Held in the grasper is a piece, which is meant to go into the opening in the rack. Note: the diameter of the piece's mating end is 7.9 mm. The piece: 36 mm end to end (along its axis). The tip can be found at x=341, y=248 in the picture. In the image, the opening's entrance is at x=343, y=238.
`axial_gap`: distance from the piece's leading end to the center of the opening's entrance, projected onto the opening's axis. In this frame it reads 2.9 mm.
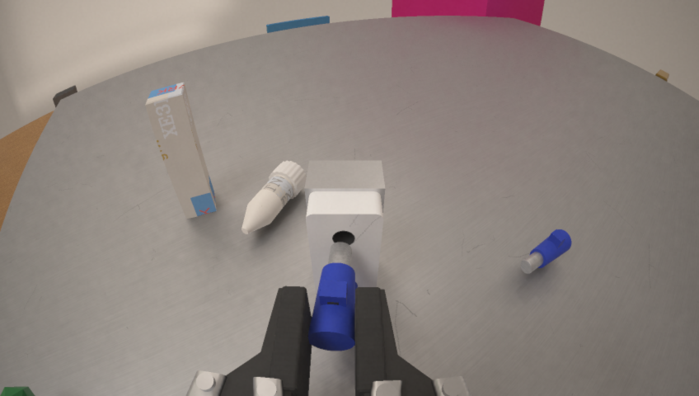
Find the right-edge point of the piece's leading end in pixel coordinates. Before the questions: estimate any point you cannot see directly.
x=352, y=249
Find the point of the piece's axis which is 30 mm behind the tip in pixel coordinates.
x=333, y=323
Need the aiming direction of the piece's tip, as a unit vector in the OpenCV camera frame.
[0.07, -0.65, 0.76]
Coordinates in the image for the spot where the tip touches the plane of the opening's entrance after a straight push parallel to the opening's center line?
x=341, y=243
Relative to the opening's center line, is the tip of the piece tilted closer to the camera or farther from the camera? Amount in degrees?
0°
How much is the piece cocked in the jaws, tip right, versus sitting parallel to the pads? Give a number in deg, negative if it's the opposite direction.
4
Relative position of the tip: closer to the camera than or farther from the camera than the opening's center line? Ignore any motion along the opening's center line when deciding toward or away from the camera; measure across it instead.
Farther
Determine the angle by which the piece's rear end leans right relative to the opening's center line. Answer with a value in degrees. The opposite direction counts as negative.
-4
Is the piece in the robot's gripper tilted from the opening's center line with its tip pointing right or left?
Right
